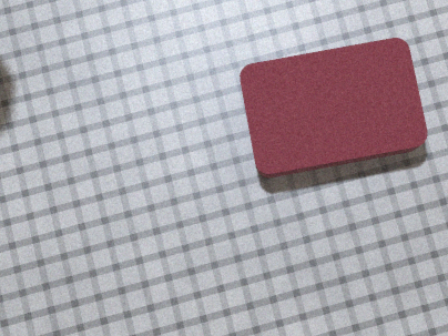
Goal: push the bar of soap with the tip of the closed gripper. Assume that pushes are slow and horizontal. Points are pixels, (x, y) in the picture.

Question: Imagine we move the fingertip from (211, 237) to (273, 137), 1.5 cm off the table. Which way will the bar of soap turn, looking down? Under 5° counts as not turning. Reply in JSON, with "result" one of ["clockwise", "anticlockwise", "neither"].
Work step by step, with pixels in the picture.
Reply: In the picture, it goes mostly up.
The center of mass is at (331, 108).
The push's line passes left of the center of mass.
Pushing up, left of the center of mass, turns it clockwise.
Answer: {"result": "clockwise"}
